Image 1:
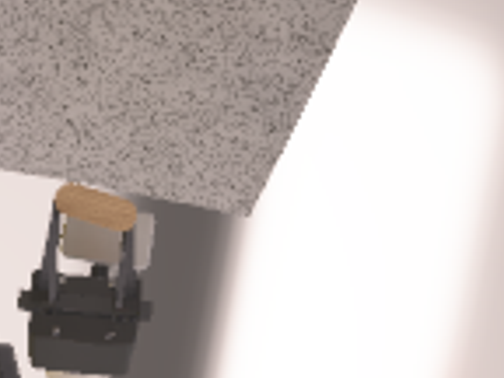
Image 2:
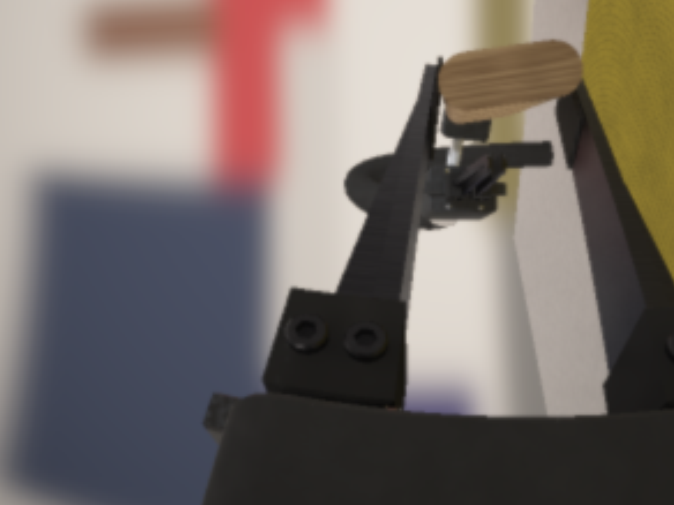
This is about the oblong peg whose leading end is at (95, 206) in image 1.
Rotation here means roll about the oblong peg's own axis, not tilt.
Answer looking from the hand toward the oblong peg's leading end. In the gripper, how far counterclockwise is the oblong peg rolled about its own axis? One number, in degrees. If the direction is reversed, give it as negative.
+13

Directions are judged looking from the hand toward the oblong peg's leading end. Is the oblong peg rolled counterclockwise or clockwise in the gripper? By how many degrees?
13° counterclockwise

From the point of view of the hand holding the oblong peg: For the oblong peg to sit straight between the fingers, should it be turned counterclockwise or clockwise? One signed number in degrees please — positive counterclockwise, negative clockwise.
-13

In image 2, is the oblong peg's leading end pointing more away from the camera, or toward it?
Away
